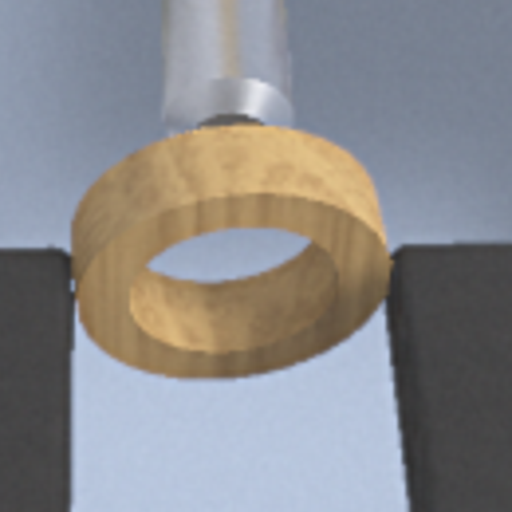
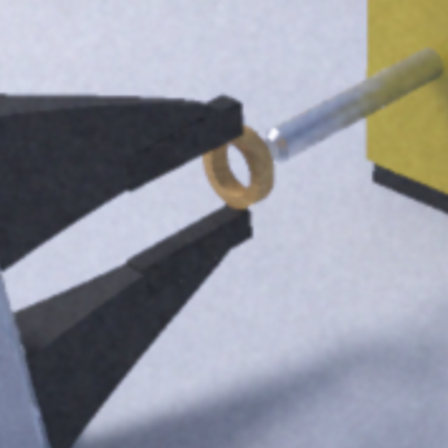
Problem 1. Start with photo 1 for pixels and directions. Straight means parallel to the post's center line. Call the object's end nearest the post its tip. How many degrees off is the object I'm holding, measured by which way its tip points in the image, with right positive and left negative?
-4.8°

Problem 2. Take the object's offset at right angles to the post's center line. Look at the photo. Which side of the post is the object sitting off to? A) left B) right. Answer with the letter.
A

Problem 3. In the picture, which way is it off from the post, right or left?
left

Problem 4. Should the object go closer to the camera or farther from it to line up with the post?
Farther
